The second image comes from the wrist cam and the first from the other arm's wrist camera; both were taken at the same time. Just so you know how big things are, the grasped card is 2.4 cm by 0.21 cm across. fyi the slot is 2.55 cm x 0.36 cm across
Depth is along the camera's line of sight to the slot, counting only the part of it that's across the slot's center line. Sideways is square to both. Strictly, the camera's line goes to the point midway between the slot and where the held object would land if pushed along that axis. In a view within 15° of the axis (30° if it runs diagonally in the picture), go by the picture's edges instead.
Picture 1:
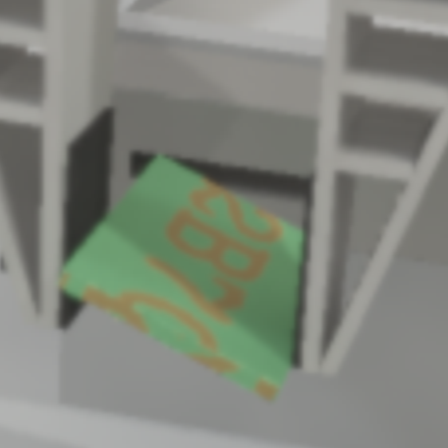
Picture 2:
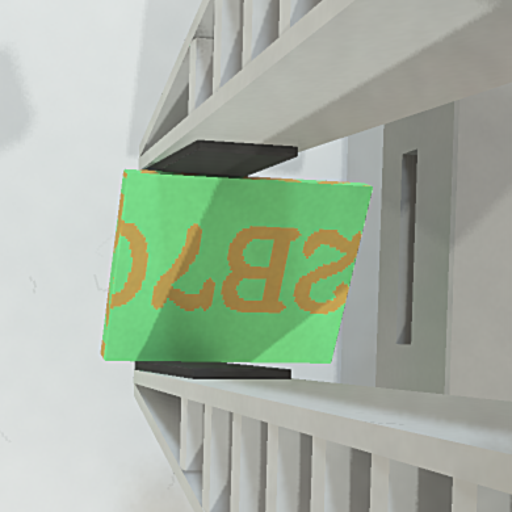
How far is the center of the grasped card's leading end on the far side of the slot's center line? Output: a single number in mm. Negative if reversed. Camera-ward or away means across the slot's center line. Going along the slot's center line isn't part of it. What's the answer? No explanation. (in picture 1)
-2.1

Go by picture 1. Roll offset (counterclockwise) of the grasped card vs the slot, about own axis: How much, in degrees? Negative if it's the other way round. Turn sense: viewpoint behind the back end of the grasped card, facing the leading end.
-21

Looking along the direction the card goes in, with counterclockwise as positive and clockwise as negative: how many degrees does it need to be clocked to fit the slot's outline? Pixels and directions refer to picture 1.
21°

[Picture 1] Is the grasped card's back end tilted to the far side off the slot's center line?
no

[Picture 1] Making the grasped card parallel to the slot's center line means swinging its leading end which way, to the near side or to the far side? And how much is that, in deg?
3° to the near side

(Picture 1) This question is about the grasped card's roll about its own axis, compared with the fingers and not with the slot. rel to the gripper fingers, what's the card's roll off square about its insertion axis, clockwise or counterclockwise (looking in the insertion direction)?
clockwise

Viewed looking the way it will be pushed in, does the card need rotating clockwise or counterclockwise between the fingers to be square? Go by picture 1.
counterclockwise

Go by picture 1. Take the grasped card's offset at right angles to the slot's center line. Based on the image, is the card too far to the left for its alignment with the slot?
No
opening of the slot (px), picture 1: (232, 179)
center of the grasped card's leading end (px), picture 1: (247, 210)
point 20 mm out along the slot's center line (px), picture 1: (186, 256)
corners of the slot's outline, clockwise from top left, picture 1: (130, 149), (336, 181), (334, 208), (129, 177)
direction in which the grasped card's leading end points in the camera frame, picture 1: [0.15, -0.21, 0.97]
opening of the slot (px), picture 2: (406, 248)
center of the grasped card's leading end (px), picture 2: (348, 276)
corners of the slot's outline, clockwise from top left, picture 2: (402, 154), (417, 148), (411, 344), (396, 344)
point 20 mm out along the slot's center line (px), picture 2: (262, 243)
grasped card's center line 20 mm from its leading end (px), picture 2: (204, 271)
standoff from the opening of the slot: 8.4 mm
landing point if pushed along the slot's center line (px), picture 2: (408, 277)
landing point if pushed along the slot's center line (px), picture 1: (264, 179)
